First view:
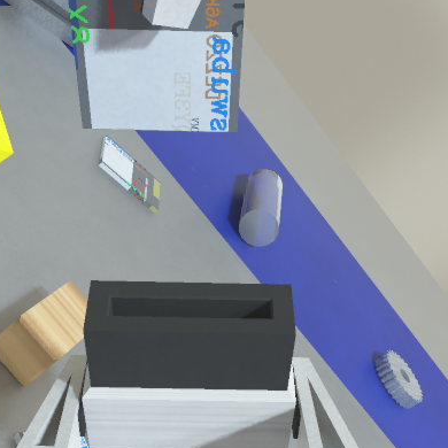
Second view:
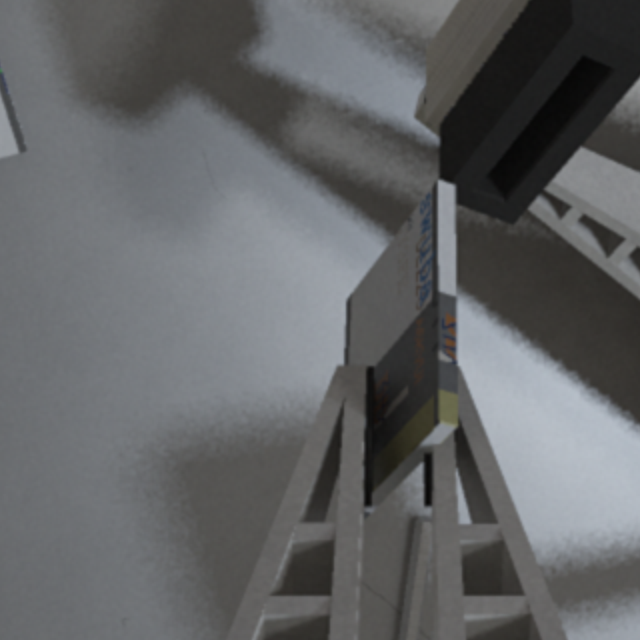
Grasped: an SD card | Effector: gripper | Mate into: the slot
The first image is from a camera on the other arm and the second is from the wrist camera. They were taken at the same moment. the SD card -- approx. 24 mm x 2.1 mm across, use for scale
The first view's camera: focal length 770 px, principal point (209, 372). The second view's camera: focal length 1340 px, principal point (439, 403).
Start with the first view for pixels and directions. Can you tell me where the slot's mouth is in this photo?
(190, 306)
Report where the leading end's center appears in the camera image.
(160, 127)
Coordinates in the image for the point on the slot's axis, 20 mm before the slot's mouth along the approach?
(191, 205)
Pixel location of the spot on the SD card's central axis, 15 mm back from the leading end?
(157, 32)
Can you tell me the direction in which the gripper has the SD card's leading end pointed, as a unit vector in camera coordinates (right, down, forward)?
[-0.02, 0.65, 0.76]
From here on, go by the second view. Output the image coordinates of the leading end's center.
(397, 244)
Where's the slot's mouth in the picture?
(540, 133)
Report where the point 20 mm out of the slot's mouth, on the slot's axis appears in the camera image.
(547, 252)
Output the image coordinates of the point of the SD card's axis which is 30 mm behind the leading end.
(394, 464)
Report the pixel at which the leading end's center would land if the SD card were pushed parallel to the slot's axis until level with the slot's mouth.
(401, 112)
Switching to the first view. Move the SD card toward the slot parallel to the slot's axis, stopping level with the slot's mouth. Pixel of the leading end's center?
(163, 238)
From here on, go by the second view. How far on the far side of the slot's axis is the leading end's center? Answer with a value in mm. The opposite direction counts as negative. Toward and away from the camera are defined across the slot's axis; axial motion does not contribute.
-4.1
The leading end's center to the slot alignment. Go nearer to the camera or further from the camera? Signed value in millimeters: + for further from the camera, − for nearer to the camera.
+4.1
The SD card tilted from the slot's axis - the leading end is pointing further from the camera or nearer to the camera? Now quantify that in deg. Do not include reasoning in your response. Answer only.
nearer, 0.3°
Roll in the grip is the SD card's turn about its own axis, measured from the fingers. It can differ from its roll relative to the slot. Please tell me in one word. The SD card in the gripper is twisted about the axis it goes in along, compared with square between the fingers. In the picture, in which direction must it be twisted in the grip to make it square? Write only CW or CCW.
CCW
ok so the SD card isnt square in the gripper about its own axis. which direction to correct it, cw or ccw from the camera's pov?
ccw
